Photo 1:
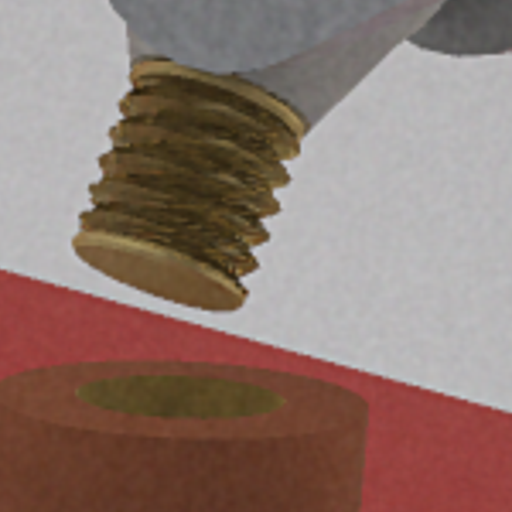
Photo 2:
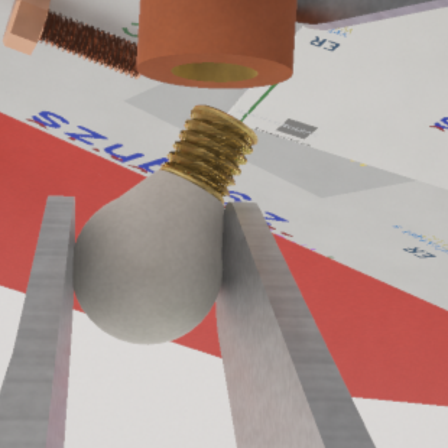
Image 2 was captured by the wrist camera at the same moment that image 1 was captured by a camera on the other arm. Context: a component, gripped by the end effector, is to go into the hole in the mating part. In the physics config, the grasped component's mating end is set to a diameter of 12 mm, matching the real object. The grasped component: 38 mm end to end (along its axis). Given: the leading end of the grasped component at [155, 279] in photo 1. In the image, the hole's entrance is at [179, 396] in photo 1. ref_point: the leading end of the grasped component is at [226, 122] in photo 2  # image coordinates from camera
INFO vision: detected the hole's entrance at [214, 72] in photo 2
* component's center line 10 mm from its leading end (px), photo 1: [209, 128]
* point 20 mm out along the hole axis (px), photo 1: [196, 72]
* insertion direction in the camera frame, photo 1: [-0.04, 0.93, 0.36]
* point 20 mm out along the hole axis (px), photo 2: [207, 199]
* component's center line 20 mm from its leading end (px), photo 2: [166, 233]
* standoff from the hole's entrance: 7.6 mm
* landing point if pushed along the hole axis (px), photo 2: [229, 74]
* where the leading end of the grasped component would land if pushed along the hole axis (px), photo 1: [150, 400]
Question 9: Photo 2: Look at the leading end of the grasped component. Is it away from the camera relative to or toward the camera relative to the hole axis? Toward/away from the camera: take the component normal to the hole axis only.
away
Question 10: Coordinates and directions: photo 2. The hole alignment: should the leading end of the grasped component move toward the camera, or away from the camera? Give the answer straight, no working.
toward
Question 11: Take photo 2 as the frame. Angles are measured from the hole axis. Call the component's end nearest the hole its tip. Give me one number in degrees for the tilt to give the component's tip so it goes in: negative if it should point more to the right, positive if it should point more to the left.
+25°
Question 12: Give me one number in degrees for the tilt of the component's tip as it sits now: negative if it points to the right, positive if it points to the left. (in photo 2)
-25°
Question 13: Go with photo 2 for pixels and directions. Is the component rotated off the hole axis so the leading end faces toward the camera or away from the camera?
away
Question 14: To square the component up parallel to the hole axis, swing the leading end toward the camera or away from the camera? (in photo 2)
toward
